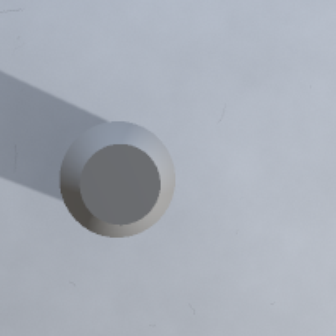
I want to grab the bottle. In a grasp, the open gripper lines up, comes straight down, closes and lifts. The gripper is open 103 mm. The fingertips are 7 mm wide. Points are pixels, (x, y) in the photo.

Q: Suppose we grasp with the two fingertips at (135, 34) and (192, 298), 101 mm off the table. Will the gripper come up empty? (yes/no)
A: yes
